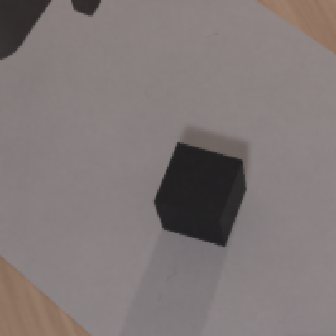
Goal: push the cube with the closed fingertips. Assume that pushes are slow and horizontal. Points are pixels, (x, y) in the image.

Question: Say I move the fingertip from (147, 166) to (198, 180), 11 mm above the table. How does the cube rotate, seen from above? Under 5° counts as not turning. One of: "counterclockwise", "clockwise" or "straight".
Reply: clockwise
